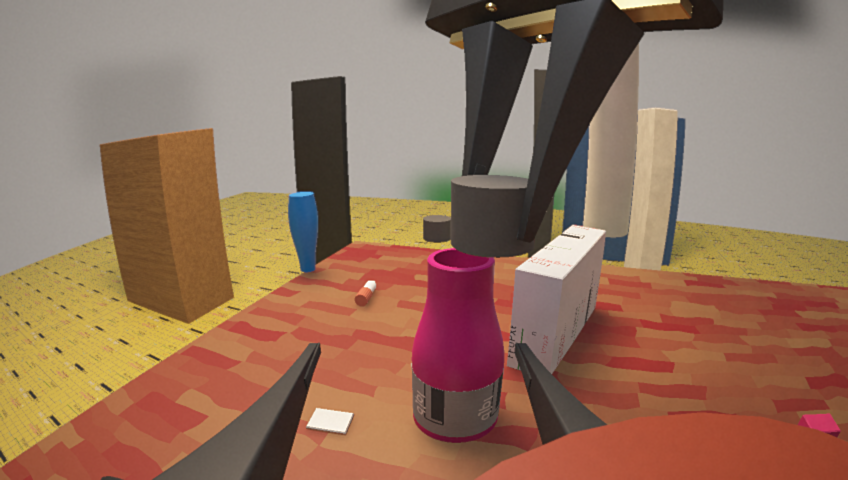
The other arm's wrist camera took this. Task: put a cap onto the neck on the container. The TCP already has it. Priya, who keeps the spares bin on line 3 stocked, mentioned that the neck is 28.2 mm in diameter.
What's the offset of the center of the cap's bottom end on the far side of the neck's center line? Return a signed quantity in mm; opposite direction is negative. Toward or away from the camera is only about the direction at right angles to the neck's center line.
-7.2
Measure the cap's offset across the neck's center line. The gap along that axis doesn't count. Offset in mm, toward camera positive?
7.2 mm
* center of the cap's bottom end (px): x=492, y=243
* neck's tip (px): x=461, y=257
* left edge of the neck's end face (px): x=428, y=256
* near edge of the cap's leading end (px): x=493, y=257
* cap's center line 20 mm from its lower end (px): x=494, y=193
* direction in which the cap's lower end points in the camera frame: [0.01, 0.96, 0.29]
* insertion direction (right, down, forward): [0.01, 0.96, 0.29]
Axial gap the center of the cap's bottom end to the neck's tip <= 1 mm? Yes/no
no
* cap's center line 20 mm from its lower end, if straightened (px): x=494, y=193
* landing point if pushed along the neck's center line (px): x=491, y=265
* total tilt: 0.0 degrees
